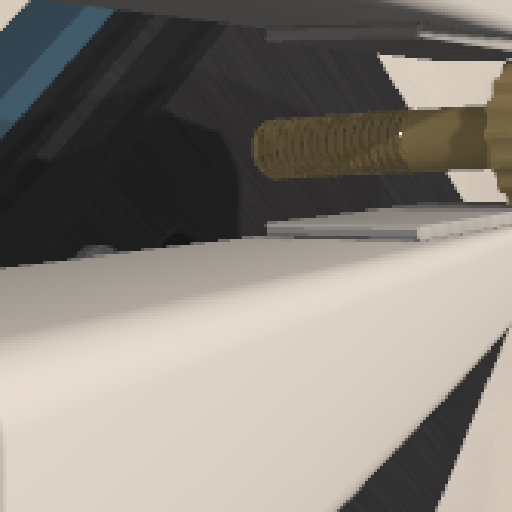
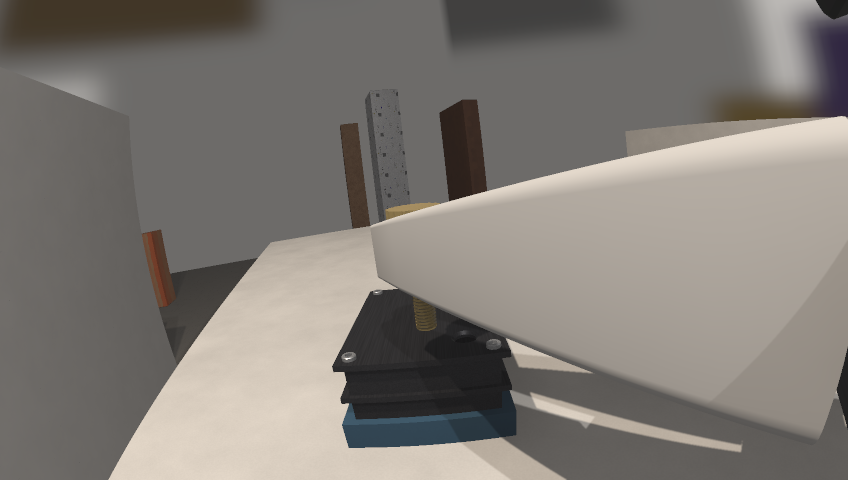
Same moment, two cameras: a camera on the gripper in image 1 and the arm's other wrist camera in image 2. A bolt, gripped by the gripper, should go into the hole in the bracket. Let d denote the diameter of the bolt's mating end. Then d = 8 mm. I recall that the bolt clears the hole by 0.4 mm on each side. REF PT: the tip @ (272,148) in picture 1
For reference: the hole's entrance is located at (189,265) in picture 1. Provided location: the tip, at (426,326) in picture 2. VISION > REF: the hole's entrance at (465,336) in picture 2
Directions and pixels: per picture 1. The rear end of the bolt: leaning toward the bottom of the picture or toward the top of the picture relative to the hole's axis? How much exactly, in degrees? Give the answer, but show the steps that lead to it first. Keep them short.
Tip at (272,148)
30 mm back along its center line: (472,137)
If it were straight, that would be at (476,142)
The difference has a component of 4.4 px toward the top of the picture
At about 8.19 px/mm, that's 4.4 / 8.19 = 0.5 mm
Its rear end leans asin(0.5 / 30) = 1° that way, so its tip points toward the bottom of the picture
Answer: Up, 1°

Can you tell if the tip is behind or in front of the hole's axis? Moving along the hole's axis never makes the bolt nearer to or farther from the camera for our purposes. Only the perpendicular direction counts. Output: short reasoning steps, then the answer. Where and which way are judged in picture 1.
Picture 1: tip at (272,148), hole at (189,265)
Picture 2: tip at (426,326), hole at (465,336)
Let g be the gap along the axis, d the offset away from picture 1's camera, and s the offset downward in picture 1
s ≈ -14.9 mm
In picture 1 it looks 9.0 mm out along the axis: 0.73 g + 0.68 d + 0.04 s = 9.0
In picture 2 it looks -13.9 mm across the axis (right is positive): -0.7 d + 0.71 s = -13.9
Solving: g = 8.7 mm, d = 4.7 mm
Answer: Behind

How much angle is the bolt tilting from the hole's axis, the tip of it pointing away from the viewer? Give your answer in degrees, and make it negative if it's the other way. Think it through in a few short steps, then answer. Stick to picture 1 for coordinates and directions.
If it were straight, the bolt would be seen about 50° from end-on
It's seen about 49° from end-on
Its rear end leans 50 - 49 = 1° toward the viewer, so its tip points away from the viewer
Answer: 1
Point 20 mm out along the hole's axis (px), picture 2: (461,288)
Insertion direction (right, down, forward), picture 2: [0.11, 0.97, 0.20]
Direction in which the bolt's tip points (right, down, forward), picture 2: [0.10, 0.97, 0.23]
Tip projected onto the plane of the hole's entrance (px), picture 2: (429,347)
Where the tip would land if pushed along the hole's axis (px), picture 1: (218,150)
